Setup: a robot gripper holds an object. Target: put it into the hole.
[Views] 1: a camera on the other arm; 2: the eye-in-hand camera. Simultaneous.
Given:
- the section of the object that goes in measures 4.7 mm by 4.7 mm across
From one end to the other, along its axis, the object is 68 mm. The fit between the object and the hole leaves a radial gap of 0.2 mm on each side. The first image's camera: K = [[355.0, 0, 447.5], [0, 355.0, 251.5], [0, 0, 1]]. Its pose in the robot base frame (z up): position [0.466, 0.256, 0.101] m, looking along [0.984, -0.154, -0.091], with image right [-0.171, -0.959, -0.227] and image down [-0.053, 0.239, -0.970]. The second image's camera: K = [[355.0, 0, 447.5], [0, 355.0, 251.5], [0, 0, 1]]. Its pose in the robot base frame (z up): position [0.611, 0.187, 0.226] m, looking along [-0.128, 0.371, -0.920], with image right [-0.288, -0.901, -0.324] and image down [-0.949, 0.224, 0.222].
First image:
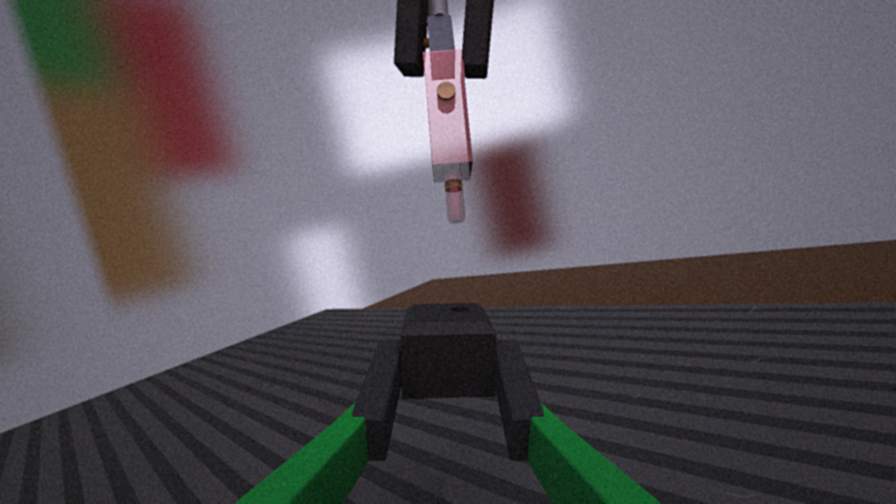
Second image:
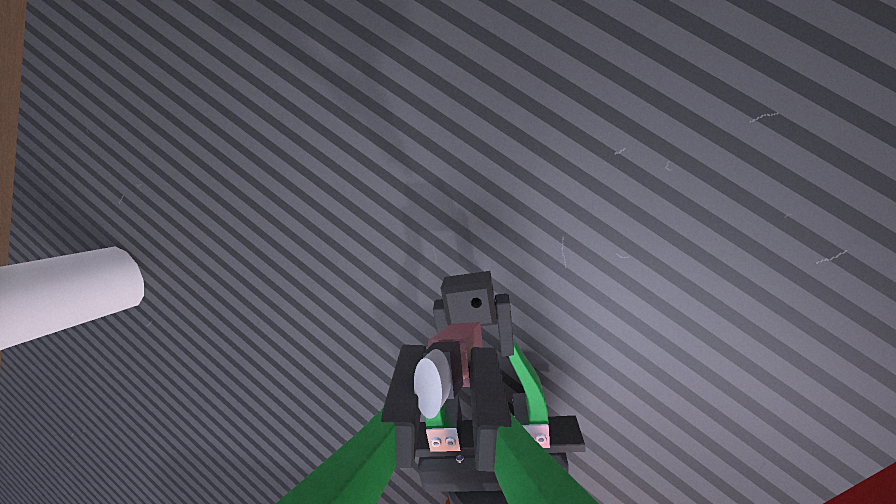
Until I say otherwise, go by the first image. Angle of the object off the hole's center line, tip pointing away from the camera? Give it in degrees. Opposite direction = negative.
-18
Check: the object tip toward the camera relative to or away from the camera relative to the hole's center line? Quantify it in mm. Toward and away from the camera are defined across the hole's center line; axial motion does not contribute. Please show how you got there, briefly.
The first image: tip at (456, 221), hole at (459, 309)
The second image: tip at (473, 334), hole at (476, 302)
Let g be the gap along the axis, d the offset away from the first image's camera, and s the offset to the right in the first image
s ≈ -0.9 mm
In the first image it looks 23.1 mm out along the axis: 0.96 g + 0.29 d = 23.1
In the second image it looks 12.4 mm out along the axis: 0.38 g - 0.92 d - 0.14 s = 12.4
Solving: g = 25.0 mm, d = -3.0 mm
Answer: toward, 3.0 mm
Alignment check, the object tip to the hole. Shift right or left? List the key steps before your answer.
Tip at (456, 221), hole at (459, 309)
Gap along the axis ≈ 25.0 mm
Pushed straight in, it lands at (456, 312)
Its miss has a component of 3.1 px left
Scale that way ≈ 3.57 px/mm
Offset = 3.1 / 3.57 = 0.9 mm
Answer: right
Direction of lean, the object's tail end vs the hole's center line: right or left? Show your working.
Tip at (456, 221)
50 mm back along its center line: (441, 55)
If it were straight, that would be at (456, 19)
The difference has a component of 15.7 px left
At about 3.71 px/mm, that's 15.7 / 3.71 = 4.2 mm
Its tail end leans asin(4.2 / 50) = 5° that way, so its tip points right
Answer: left
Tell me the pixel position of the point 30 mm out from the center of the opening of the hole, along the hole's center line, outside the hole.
(459, 202)
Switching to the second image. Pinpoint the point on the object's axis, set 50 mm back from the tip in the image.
(445, 366)
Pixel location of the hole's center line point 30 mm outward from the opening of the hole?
(474, 332)
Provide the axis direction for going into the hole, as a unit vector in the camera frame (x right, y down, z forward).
[0.10, -0.24, 0.96]
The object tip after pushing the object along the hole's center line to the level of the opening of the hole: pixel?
(474, 309)
